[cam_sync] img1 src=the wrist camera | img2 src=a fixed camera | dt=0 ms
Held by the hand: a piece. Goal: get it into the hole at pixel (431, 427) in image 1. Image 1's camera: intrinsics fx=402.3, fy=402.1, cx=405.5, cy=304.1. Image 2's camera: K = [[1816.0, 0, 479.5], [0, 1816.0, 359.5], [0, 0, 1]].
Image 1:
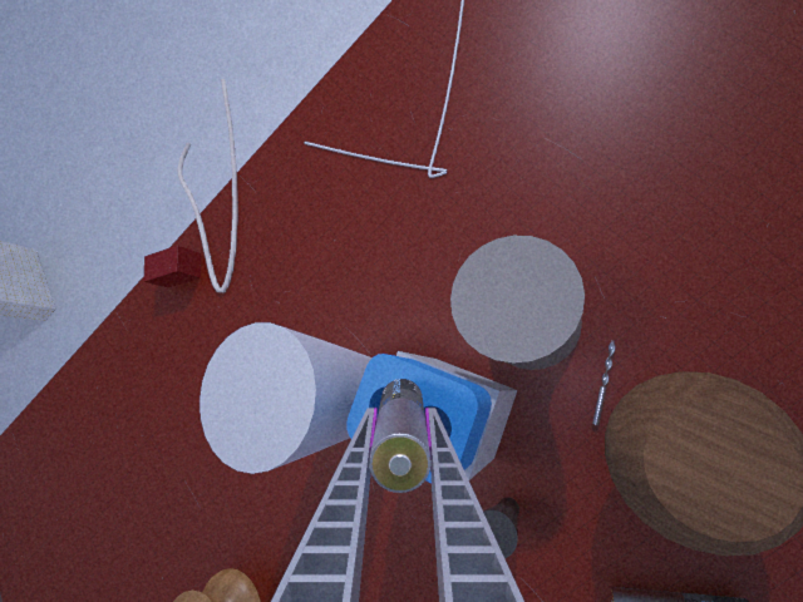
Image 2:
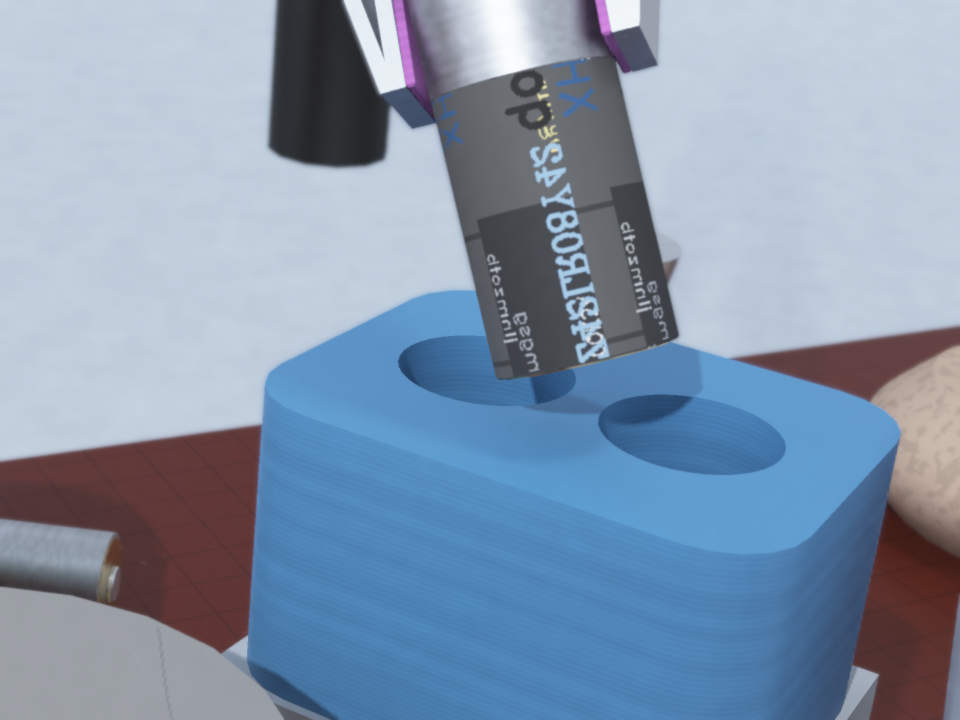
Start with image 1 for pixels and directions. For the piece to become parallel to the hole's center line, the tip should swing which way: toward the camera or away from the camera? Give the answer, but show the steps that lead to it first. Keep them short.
Tip at (402, 398)
50 mm back along its center line: (400, 439)
If it were straight, that would be at (353, 401)
The difference has a component of 35.7 px toward the camera
At about 2.28 px/mm, that's 35.7 / 2.28 = 15.7 mm
Its rear end leans asin(15.7 / 50) = 18° that way, so its tip points away from the camera
Final answer: Toward
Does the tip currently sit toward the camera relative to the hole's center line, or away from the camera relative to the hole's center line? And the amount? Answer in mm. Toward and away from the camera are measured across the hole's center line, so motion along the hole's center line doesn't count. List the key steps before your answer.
Image 1: tip at (402, 398), hole at (431, 427)
Image 2: tip at (588, 359), hole at (487, 369)
Let g be the gap along the axis, d the offset away from image 1's camera, and s the offset downward in image 1
s ≈ -16.6 mm
In image 1 it looks 10.5 mm out along the axis: 0.34 g + 0.94 d + 0.11 s = 10.5
In image 2 it looks 2.3 mm out along the axis: 0.92 g + 0.03 d + 0.38 s = 2.3
Solving: g = 9.0 mm, d = 9.8 mm
Final answer: 9.8 mm away
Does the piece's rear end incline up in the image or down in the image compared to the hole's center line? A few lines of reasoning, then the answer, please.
Tip at (402, 398)
50 mm back along its center line: (400, 439)
If it were straight, that would be at (353, 401)
The difference has a component of 44.9 px down in the image
At about 2.63 px/mm, that's 44.9 / 2.63 = 17.1 mm
Its rear end leans asin(17.1 / 50) = 20° that way, so its tip points up in the image
Final answer: Down
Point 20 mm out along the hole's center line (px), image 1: (417, 431)
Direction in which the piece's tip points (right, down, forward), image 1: [0.00, -0.09, 1.00]
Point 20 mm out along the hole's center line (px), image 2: (505, 212)
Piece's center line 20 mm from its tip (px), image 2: (547, 184)
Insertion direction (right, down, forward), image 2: [-0.10, 0.92, 0.38]
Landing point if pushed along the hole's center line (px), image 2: (578, 433)
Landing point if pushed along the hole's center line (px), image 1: (408, 397)
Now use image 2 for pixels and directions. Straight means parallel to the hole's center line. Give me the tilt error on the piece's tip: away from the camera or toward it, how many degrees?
Toward the camera, 19°
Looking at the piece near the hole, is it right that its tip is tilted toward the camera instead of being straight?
Yes
